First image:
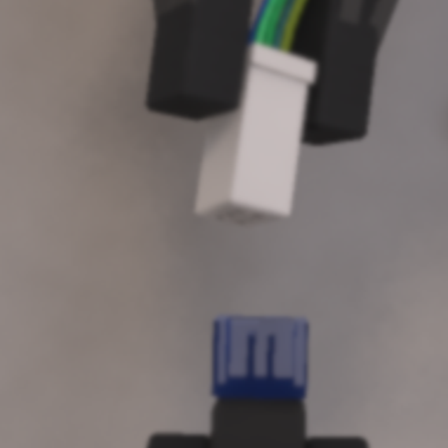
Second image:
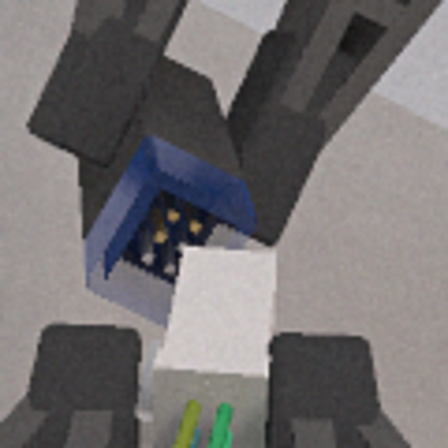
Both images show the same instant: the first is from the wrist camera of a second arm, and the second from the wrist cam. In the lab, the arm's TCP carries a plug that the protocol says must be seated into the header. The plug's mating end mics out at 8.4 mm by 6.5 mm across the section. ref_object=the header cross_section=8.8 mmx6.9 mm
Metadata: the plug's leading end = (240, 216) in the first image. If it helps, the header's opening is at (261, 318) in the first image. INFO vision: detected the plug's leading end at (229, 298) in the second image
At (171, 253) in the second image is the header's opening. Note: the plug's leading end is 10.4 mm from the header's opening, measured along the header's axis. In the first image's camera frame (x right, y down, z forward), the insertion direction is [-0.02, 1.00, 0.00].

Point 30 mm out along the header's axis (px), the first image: (268, 27)
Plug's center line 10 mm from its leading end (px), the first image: (254, 122)
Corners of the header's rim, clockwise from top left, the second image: (160, 187), (238, 226), (182, 318), (105, 281)
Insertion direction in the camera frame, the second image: [-0.07, -0.29, 0.95]
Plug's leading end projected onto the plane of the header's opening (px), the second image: (214, 238)
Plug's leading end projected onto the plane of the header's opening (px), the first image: (238, 319)
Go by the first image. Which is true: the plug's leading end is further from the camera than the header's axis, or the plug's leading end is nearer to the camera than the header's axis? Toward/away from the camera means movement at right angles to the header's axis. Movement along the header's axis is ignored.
Nearer
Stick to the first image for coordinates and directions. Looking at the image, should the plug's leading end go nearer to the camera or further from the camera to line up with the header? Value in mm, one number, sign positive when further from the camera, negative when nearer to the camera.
+2.5
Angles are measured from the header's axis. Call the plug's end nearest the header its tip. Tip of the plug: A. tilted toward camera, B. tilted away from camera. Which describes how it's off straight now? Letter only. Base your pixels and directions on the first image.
A
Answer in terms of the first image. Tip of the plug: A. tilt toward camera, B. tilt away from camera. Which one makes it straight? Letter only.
B
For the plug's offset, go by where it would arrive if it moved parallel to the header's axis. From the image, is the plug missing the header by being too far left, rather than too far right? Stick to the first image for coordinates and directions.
Yes
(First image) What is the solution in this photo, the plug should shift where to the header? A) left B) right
B
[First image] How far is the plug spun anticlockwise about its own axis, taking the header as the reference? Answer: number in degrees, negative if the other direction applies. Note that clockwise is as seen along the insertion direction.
+28
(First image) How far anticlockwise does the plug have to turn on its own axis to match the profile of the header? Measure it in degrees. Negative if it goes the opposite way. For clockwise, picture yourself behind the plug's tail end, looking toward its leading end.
-28
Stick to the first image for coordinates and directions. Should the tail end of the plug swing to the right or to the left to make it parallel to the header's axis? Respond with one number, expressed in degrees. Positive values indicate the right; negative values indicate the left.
-6
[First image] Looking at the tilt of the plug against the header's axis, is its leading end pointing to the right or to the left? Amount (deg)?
6° left
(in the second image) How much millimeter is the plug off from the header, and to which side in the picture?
3.5 mm to the right
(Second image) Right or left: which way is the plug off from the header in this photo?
It's off to the right.
